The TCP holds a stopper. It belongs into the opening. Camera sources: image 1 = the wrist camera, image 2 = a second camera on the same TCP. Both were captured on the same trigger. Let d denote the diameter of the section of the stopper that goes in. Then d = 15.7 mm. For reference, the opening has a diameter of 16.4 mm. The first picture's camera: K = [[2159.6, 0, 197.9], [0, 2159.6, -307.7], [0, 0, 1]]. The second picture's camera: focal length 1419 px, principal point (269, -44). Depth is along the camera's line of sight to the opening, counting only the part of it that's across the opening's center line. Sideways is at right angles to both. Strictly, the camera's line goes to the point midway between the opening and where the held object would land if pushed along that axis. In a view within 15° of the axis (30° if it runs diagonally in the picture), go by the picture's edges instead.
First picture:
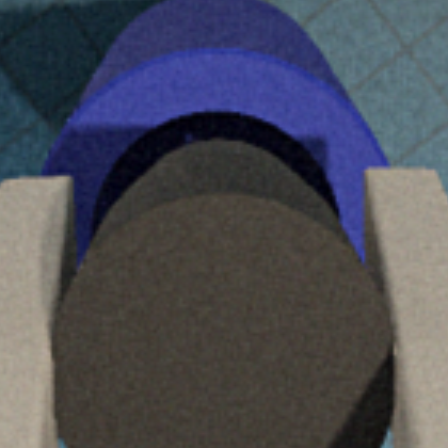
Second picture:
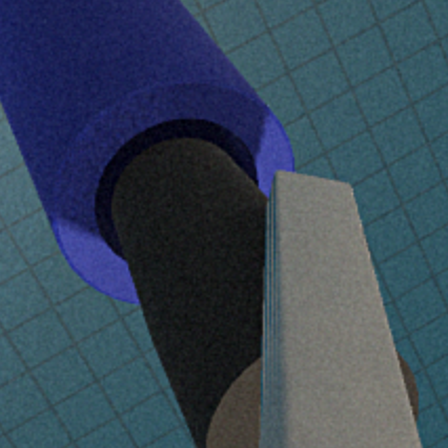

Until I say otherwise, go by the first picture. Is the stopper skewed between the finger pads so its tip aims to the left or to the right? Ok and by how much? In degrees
0°
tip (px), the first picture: (219, 240)
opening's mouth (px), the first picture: (216, 238)
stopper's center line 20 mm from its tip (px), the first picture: (221, 300)
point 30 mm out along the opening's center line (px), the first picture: (218, 335)
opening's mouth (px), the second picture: (177, 196)
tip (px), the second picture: (176, 198)
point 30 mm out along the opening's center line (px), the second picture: (282, 370)
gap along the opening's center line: 0.1 mm
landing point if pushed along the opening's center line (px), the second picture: (176, 198)
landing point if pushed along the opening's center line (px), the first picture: (219, 239)
